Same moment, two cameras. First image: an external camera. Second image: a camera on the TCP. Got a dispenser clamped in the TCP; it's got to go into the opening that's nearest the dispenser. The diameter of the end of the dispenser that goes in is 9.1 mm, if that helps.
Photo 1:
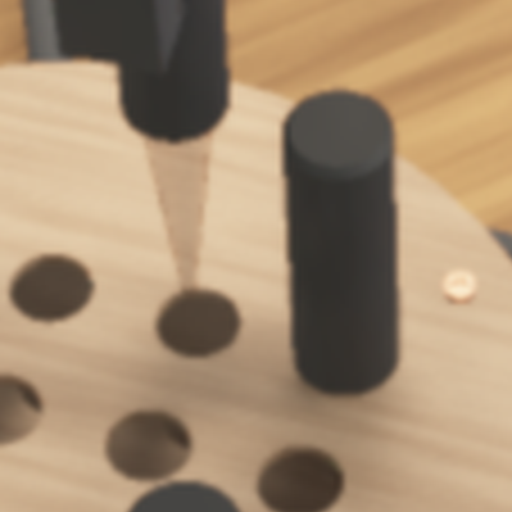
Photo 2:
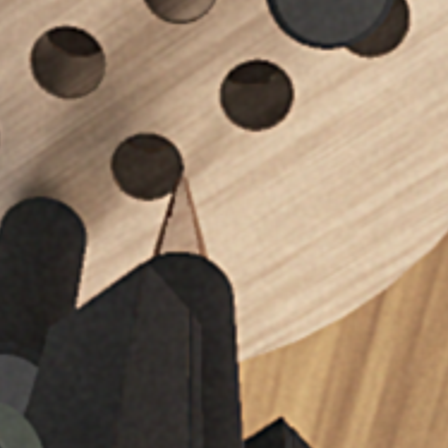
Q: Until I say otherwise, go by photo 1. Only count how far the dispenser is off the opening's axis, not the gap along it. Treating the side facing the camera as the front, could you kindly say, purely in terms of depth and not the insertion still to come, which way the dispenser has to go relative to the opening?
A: Toward the front
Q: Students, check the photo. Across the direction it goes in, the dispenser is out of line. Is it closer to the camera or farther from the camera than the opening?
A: Farther
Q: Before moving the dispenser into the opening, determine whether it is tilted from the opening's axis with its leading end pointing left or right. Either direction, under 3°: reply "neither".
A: neither
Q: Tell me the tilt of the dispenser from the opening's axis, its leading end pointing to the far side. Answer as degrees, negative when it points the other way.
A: 0
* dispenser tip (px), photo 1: (188, 286)
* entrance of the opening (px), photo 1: (197, 322)
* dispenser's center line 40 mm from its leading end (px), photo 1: (173, 74)
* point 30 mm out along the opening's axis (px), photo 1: (186, 165)
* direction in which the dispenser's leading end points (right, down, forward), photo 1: [0.02, 0.67, 0.74]
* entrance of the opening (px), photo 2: (147, 167)
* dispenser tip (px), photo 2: (181, 182)
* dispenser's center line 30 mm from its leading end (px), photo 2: (179, 279)
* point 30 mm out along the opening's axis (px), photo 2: (139, 261)
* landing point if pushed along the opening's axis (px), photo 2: (181, 182)
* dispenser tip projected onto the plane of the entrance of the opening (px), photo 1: (188, 287)
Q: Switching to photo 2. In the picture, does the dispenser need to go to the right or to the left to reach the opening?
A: It needs to go to the left.
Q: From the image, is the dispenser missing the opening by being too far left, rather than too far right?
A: No
